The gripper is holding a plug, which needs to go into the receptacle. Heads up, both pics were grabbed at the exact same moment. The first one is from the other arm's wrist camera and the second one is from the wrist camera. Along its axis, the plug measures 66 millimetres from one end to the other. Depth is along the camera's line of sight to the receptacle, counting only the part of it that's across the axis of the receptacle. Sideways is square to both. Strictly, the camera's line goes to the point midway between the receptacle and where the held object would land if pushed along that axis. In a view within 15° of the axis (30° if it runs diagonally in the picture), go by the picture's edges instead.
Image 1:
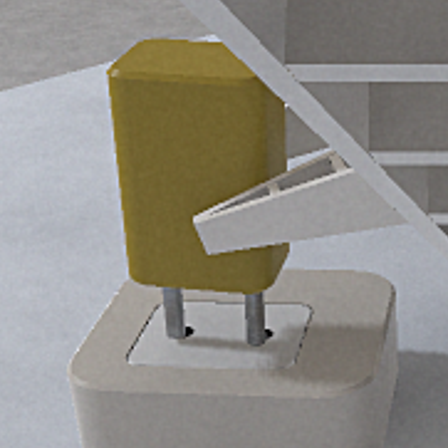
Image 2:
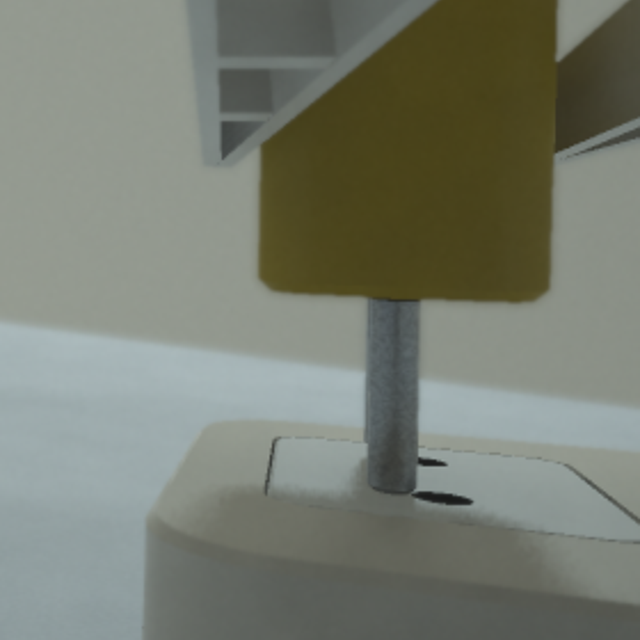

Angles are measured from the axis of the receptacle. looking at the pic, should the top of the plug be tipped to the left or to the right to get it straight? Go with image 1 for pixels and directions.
left

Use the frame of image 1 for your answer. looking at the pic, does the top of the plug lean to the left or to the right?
right

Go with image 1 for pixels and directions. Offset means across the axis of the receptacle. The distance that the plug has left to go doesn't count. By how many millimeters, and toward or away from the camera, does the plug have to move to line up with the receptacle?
3.7 mm away from the camera.

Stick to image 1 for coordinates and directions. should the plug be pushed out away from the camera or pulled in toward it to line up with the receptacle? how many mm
pushed out away from the camera, 3.7 mm

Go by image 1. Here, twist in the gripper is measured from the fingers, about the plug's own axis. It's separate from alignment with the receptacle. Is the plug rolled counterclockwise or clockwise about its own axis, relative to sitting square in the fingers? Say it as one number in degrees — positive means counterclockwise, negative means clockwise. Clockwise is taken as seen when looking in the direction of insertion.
-23

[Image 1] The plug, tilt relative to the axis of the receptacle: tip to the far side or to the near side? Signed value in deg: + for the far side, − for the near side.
+1

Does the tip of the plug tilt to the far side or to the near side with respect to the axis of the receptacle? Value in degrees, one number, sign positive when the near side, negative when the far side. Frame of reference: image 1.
-1

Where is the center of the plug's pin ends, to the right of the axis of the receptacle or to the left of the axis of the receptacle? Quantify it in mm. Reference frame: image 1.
left, 1.6 mm

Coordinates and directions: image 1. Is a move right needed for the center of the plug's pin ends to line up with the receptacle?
yes

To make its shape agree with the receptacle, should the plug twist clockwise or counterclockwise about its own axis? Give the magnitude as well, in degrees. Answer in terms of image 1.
counterclockwise, 2°
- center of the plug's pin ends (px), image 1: (216, 339)
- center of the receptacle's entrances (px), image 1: (222, 333)
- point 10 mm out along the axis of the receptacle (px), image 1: (218, 295)
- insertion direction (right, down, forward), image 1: [0.02, 0.87, 0.50]
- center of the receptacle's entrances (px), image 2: (430, 478)
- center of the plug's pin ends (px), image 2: (387, 466)
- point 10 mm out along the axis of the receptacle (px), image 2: (433, 380)
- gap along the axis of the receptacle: 0.7 mm
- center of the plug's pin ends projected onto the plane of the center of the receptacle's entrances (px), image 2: (387, 473)
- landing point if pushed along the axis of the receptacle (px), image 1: (216, 341)
